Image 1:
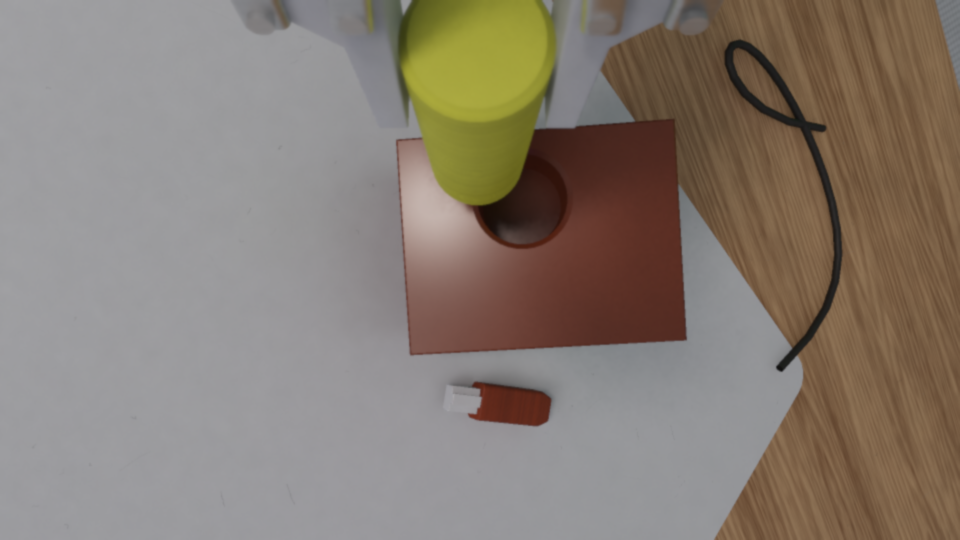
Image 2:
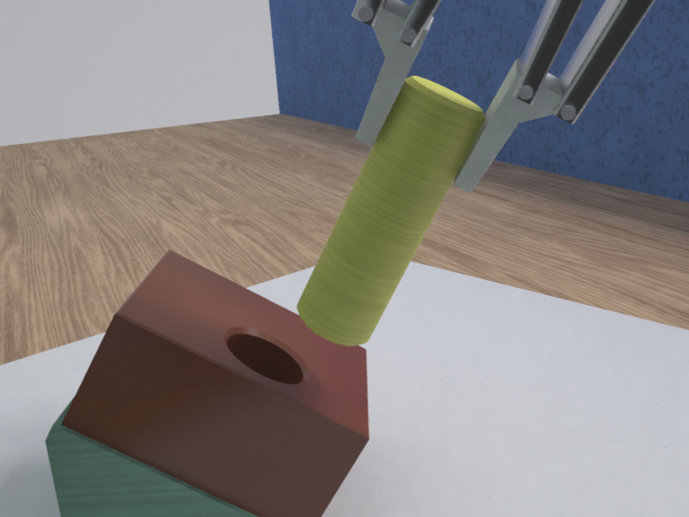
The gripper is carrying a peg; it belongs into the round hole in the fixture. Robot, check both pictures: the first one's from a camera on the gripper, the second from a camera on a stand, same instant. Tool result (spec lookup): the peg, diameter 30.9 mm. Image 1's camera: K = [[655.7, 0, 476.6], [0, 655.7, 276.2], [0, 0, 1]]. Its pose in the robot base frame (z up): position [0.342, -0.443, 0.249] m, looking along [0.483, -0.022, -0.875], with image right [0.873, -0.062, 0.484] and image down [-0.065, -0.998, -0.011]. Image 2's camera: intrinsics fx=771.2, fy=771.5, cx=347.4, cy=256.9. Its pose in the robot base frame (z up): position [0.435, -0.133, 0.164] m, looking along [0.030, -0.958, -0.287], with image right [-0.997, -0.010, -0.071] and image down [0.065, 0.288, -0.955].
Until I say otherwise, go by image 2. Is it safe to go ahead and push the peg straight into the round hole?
No. Swing the peg's tail end 3° to the right and 5° further from the camera, pivoting on its tip. Shift the peg 16.2 mm to the left and 9.1 mm further from the camera. Then push it straight in.
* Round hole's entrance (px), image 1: [522, 198]
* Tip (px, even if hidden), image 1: [477, 161]
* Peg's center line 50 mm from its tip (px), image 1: [477, 115]
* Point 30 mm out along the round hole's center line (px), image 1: [522, 190]
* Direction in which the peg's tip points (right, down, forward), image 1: [0.00, 0.06, 1.00]
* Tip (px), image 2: [331, 324]
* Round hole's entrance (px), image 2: [267, 354]
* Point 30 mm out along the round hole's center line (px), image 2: [301, 293]
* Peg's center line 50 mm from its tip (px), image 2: [387, 212]
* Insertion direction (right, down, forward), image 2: [-0.48, 0.84, 0.26]
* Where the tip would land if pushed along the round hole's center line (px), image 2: [298, 382]
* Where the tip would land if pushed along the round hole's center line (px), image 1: [481, 172]
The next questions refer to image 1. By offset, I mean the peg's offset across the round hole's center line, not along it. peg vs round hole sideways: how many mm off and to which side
15.5 mm, left
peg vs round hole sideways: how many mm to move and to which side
15.5 mm, right
